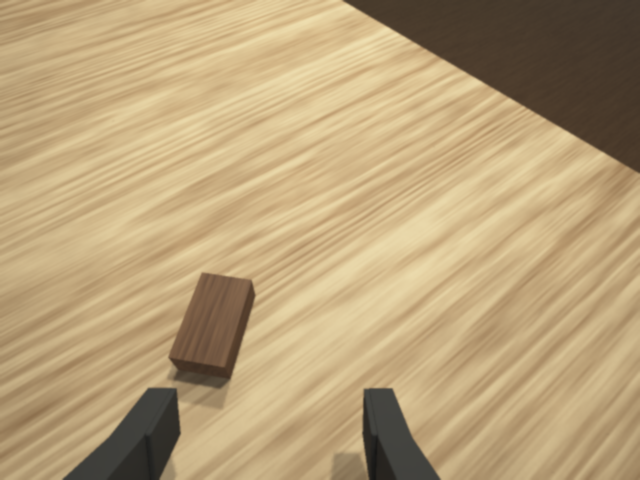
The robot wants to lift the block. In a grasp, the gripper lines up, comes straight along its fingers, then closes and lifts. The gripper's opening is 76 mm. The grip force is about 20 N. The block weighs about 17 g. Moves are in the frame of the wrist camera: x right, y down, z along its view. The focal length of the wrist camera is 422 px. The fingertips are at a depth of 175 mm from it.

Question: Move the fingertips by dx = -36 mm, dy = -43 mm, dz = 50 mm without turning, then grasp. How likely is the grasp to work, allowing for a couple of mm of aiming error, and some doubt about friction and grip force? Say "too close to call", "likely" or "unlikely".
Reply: too close to call

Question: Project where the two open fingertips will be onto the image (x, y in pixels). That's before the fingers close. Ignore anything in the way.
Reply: (143, 291) and (285, 291)

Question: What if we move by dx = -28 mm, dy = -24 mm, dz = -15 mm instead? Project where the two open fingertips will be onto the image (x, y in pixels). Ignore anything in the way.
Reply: (93, 363) and (293, 364)

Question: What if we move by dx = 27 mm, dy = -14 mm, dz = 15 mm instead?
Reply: (249, 367) and (418, 367)

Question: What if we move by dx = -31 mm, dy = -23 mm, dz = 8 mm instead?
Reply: (114, 350) and (290, 350)

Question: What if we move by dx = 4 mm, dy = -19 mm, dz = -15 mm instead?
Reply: (177, 376) and (377, 377)

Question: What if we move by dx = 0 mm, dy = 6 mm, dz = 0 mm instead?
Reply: (179, 425) and (362, 425)

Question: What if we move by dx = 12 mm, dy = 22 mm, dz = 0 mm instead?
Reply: (207, 464) and (391, 464)

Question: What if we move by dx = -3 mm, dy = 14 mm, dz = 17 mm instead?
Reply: (184, 425) and (351, 426)

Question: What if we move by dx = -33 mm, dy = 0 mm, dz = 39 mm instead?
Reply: (140, 379) and (290, 380)
